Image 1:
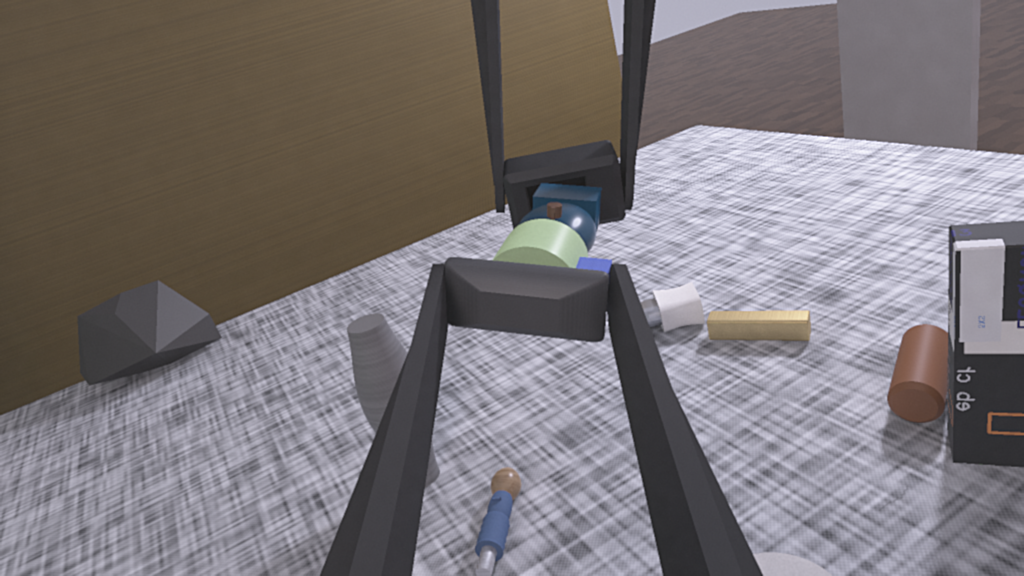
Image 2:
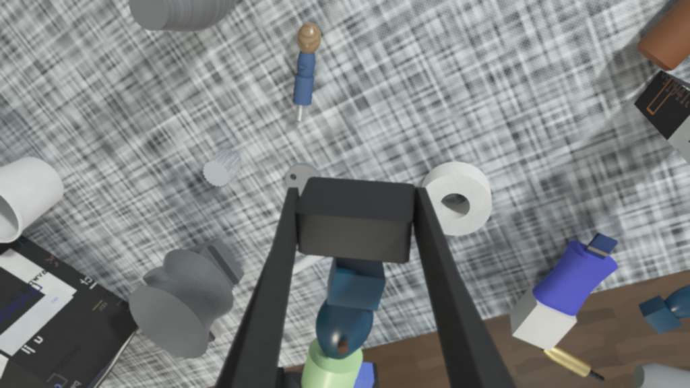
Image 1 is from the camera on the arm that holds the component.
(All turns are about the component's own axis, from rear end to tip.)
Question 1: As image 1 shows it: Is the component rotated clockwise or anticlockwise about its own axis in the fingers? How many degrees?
0°

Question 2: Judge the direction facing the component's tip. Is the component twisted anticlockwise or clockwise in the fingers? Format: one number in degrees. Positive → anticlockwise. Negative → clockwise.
0

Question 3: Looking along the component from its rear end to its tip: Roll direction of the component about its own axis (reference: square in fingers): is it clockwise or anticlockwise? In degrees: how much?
0°
